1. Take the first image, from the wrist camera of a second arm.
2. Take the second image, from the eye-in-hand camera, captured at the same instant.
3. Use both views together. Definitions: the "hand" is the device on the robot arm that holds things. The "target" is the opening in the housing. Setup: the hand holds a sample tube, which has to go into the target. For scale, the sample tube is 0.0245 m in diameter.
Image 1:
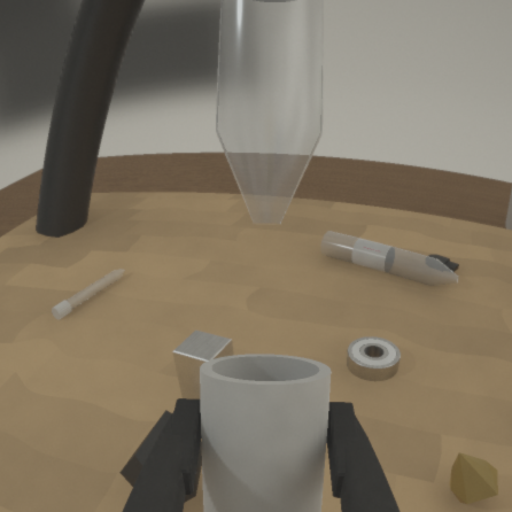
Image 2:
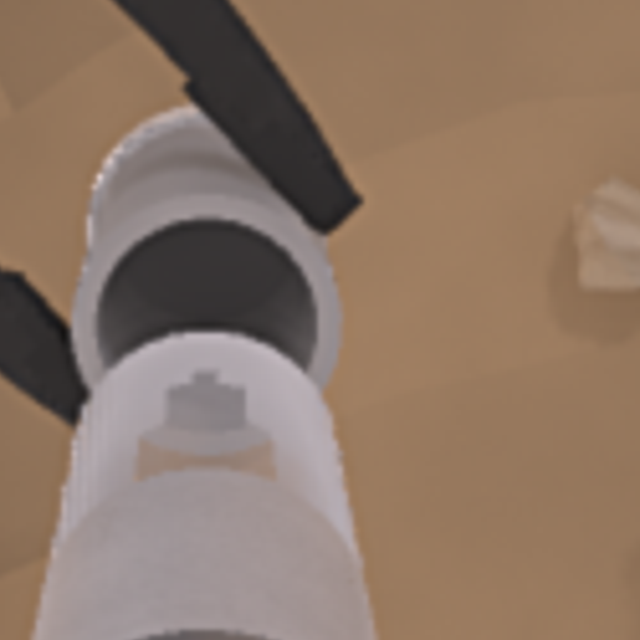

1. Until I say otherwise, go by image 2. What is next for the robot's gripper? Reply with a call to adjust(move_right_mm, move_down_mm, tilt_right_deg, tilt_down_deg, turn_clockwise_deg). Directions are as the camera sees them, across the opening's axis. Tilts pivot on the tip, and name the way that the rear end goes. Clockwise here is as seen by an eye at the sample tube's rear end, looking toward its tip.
adjust(0.0, 0.5, 0, 0, 0)
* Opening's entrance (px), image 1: x=265, y=367
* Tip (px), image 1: x=267, y=223
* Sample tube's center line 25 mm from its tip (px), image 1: x=269, y=120
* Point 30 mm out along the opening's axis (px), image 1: x=268, y=241
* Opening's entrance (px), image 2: x=206, y=326
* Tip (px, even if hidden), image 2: x=206, y=398
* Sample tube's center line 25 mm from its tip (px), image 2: x=205, y=469
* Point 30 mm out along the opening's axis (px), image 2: x=206, y=392
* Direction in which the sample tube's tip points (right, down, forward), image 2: [-0.02, -0.46, 0.89]
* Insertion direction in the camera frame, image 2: [-0.02, -0.46, 0.89]
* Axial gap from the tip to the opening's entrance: 34.2 mm
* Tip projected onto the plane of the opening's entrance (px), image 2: x=207, y=322
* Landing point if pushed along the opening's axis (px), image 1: x=263, y=367
